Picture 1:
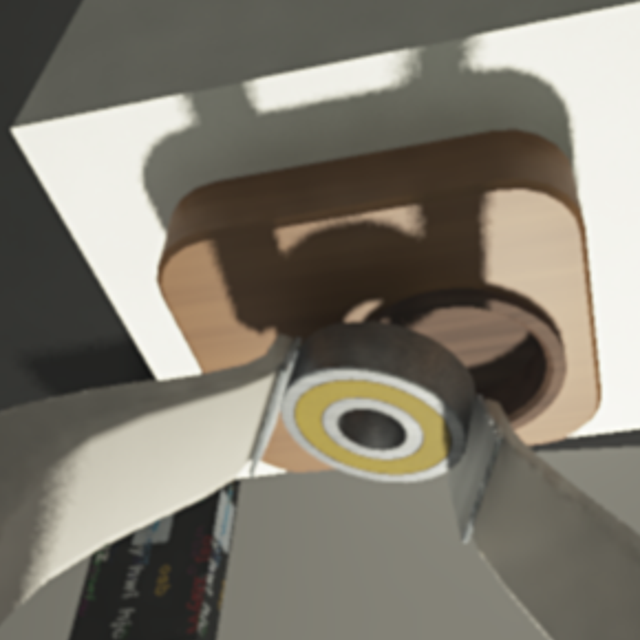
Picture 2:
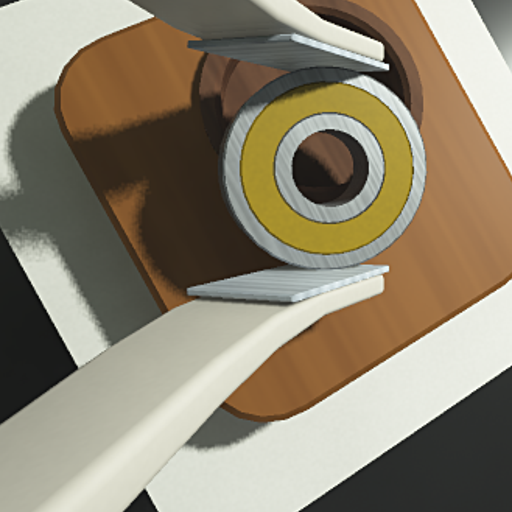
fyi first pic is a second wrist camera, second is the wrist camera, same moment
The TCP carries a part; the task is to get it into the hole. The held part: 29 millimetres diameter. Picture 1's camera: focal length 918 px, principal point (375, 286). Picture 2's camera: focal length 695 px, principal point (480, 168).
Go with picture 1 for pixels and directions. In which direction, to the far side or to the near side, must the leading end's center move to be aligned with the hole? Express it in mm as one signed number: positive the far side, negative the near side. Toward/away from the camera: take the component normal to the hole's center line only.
4.0
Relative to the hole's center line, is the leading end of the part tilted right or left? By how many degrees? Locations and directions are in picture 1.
11° right
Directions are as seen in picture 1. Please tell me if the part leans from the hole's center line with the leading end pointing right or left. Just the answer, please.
Right
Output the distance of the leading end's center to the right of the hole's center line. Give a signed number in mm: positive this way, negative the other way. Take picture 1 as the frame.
-11.9
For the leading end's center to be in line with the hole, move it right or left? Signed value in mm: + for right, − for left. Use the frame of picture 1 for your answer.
11.9
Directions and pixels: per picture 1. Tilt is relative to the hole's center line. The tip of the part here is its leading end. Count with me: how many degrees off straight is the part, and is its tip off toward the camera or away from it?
4 degrees, toward the camera.
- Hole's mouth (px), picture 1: (457, 375)
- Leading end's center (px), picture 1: (384, 382)
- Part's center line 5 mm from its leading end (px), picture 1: (377, 407)
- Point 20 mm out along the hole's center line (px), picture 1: (463, 477)
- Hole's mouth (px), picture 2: (316, 96)
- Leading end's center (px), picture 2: (318, 168)
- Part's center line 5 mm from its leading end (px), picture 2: (325, 168)
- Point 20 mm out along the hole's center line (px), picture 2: (327, 58)
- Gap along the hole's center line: 4.6 mm
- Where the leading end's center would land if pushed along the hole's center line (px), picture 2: (316, 172)
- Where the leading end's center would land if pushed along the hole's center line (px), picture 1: (384, 360)
